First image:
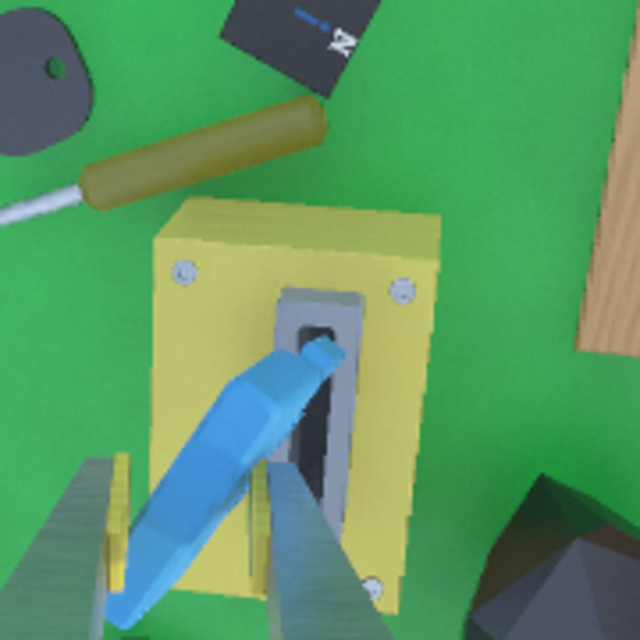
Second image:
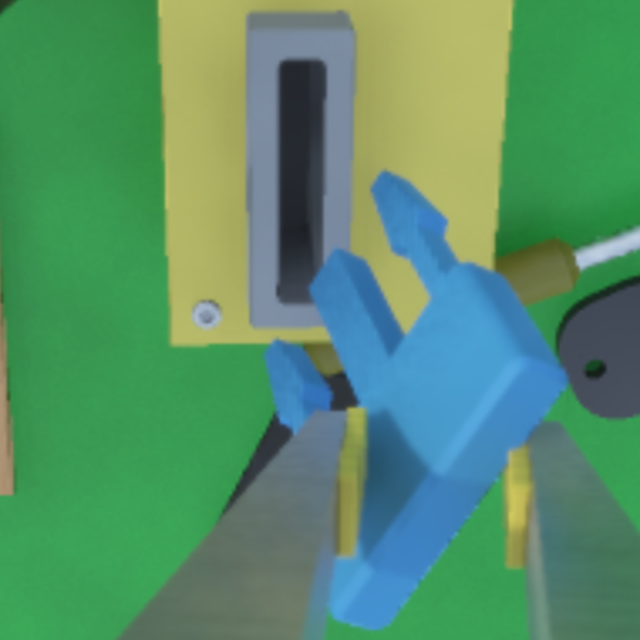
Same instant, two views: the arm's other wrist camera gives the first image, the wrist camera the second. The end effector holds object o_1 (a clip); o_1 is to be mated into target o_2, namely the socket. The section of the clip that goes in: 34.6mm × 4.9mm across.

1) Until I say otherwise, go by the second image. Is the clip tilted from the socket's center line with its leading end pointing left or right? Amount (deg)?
8° left

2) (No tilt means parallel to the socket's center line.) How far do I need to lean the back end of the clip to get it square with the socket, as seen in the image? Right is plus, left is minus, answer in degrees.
-8°

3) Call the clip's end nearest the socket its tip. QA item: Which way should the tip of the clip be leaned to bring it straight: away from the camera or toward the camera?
The tip should be leaned 8° away from the camera.

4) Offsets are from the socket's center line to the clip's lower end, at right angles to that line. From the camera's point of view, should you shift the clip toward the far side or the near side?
The near side

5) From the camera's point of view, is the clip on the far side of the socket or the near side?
The far side

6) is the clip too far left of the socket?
no

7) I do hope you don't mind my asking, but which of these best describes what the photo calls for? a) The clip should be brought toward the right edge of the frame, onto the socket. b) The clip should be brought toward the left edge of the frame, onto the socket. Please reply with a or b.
b

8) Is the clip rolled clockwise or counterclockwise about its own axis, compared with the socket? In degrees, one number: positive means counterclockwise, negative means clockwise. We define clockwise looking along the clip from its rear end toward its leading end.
-30

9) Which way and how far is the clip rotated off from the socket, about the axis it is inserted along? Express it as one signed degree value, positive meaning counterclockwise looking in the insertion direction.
-30°

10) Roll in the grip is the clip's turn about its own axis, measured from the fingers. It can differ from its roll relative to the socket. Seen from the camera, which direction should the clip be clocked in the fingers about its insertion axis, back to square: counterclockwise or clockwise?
counterclockwise

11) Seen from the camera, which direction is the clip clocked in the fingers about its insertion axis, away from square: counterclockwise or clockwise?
clockwise
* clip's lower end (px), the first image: (280, 420)
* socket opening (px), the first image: (309, 427)
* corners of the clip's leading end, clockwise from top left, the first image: (322, 334), (348, 353), (240, 501), (216, 483)
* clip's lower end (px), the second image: (336, 272)
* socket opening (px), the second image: (300, 186)
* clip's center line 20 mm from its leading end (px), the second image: (376, 356)
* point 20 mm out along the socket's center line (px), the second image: (311, 246)
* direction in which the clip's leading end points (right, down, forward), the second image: [-0.23, -0.58, 0.78]
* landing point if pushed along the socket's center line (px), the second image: (327, 229)
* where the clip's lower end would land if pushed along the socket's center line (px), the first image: (289, 390)
